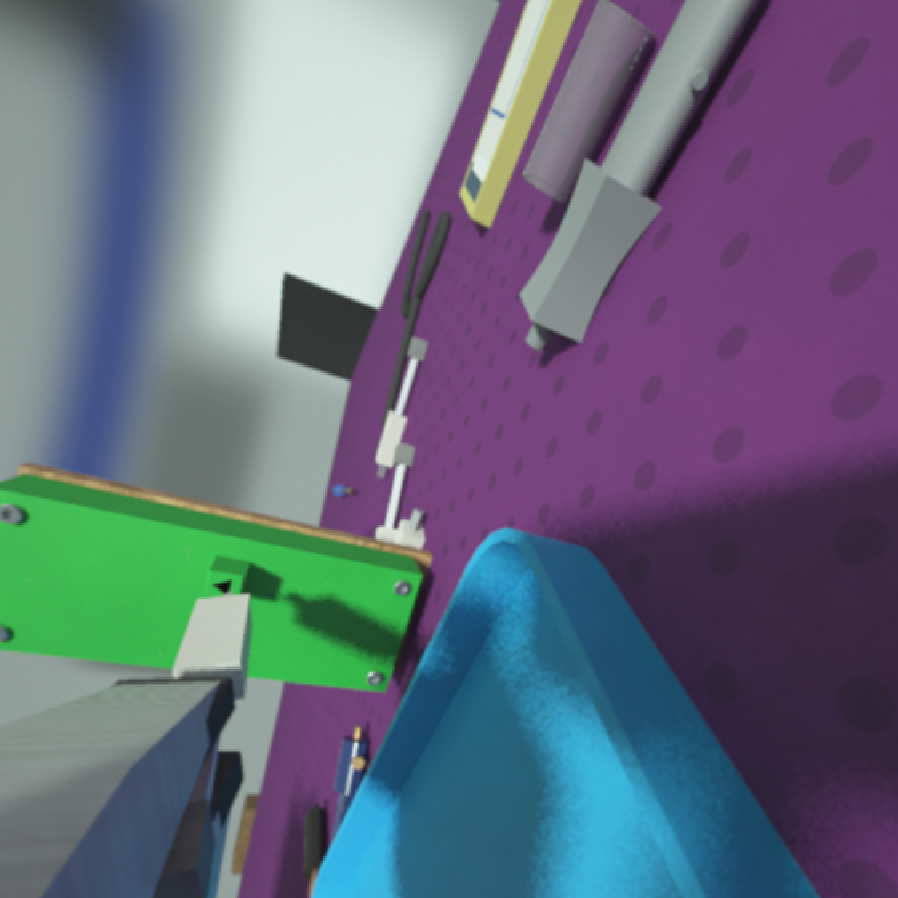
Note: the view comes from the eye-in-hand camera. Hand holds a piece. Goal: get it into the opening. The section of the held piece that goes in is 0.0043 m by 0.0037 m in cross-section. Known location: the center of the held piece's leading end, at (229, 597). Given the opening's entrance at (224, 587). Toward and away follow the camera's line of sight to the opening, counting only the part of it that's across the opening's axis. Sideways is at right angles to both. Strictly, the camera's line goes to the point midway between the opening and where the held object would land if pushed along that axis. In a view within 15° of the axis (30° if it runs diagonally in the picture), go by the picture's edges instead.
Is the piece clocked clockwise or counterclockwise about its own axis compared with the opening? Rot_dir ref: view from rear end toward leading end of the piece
counterclockwise
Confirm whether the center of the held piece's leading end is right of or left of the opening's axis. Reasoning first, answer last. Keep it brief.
Leading end at (229, 597), opening at (224, 587)
Gap along the axis ≈ 5.3 mm
Pushed straight in, it lands at (232, 589)
Its miss has a component of 8.3 px right
Scale that way ≈ 4.03 px/mm
Offset = 8.3 / 4.03 = 2.1 mm
Final answer: right
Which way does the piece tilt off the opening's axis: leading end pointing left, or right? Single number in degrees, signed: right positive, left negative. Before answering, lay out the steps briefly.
Leading end at (229, 597)
50 mm back along its center line: (201, 723)
If it were straight, that would be at (183, 717)
The difference has a component of 19.5 px right
At about 6.37 px/mm, that's 19.5 / 6.37 = 3.1 mm
Its rear end leans asin(3.1 / 50) = 4° that way, so its leading end points left
Final answer: -4
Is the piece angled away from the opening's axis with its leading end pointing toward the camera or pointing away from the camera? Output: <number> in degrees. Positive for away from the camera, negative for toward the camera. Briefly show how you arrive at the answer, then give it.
If it were straight, the piece would be seen about 25° from end-on
It's seen about 26° from end-on
Its rear end leans 26 - 25 = 1° away from the camera, so its leading end points toward the camera
Final answer: -1
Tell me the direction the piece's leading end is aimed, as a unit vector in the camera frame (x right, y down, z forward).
[-0.34, -0.34, 0.88]
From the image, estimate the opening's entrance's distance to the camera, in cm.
15.0 cm
